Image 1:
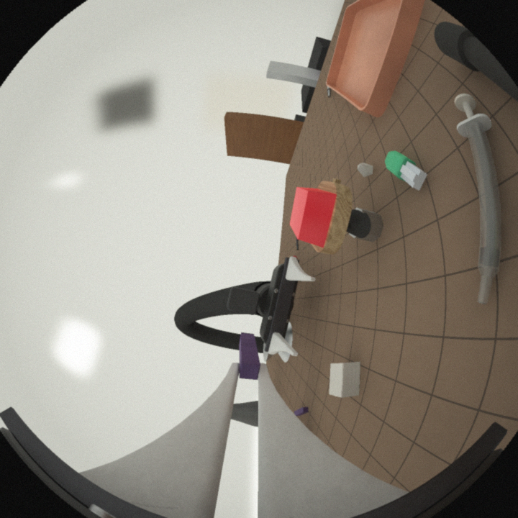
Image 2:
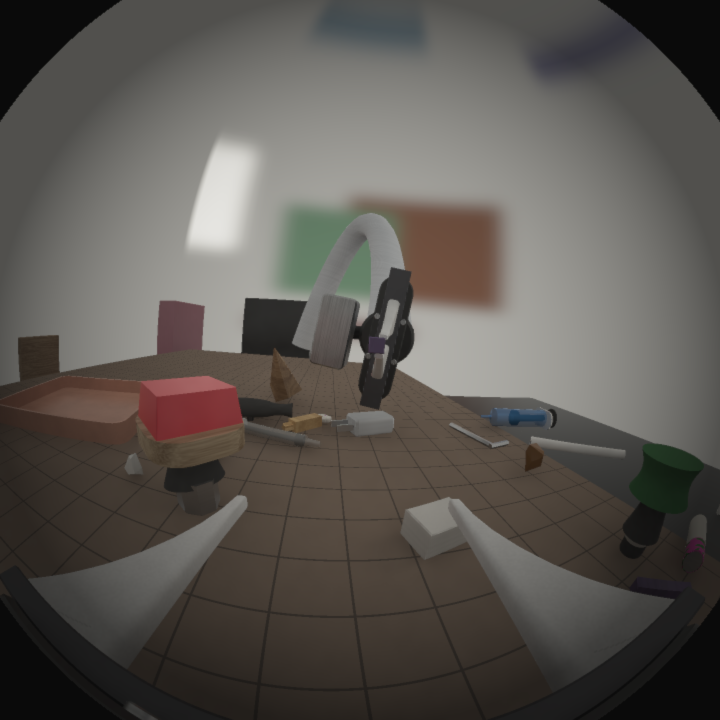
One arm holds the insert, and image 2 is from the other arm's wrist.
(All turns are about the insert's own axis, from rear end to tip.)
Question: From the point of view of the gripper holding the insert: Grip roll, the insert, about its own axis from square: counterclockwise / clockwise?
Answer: Clockwise
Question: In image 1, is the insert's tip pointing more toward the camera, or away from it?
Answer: Away
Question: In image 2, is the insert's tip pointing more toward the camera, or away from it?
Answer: Toward
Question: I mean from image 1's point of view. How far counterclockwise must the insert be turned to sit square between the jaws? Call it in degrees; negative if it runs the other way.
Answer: 8.6
